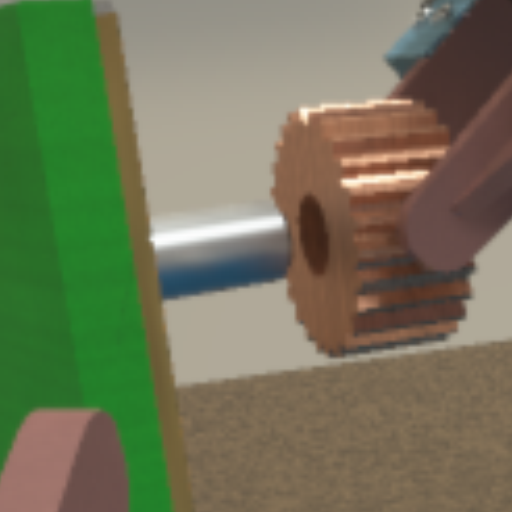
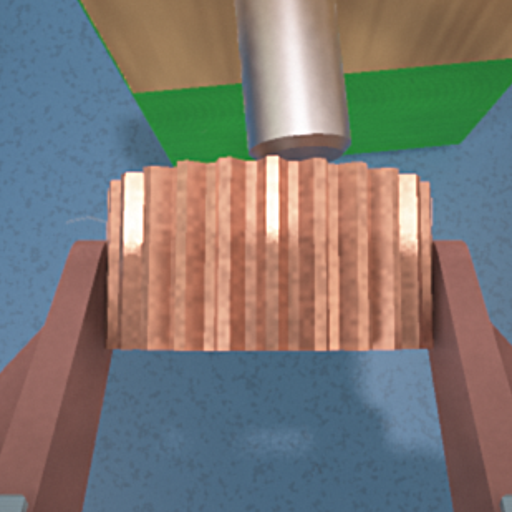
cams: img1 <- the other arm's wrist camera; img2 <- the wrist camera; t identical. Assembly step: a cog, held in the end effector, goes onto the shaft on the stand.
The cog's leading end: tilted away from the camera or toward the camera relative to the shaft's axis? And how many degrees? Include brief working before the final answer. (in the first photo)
Leading end at [313, 235]
10 mm back along its center line: [378, 227]
If it were straight, that would be at [375, 225]
The difference has a component of 2.9 px toward the camera
At about 3.12 px/mm, that's 2.9 / 3.12 = 0.9 mm
Its rear end leans asin(0.9 / 10) = 5° that way, so its leading end points away from the camera
Final answer: 5° away
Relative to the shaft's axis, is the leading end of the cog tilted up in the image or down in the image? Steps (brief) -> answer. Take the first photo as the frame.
Leading end at [313, 235]
10 mm back along its center line: [378, 227]
If it were straight, that would be at [375, 225]
The difference has a component of 2.3 px down in the image
At about 6.91 px/mm, that's 2.3 / 6.91 = 0.3 mm
Its rear end leans asin(0.3 / 10) = 2° that way, so its leading end points up in the image
Final answer: Up
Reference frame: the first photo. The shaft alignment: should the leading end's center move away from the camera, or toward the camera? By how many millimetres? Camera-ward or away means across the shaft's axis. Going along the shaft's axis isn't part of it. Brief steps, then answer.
The first photo: leading end at [313, 235], shaft at [278, 239]
The second photo: leading end at [270, 193], shaft at [300, 158]
Let g be the gap along the axis, d the offset away from the first photo's camera, and s the offset downward in the first photo
s ≈ 0.2 mm
In the first photo it looks 5.0 mm out along the axis: 0.92 g - 0.4 d = 5.0
In the second photo it looks -3.8 mm across the axis (right is positive): 0.99 d - 0.15 s = -3.8
Solving: g = 3.8 mm, d = -3.8 mm
Final answer: 3.8 mm away
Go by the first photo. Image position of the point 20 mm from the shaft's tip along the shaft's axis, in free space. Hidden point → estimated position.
[400, 220]
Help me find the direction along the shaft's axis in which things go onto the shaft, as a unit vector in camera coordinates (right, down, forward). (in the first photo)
[-0.83, 0.21, -0.52]
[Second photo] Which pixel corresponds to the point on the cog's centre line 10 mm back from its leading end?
[270, 282]
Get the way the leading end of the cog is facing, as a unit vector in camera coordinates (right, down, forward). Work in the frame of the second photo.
[0.00, -0.99, 0.11]
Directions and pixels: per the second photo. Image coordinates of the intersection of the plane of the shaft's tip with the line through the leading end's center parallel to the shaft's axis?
[267, 160]
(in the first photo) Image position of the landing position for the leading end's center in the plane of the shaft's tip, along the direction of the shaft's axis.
[289, 239]
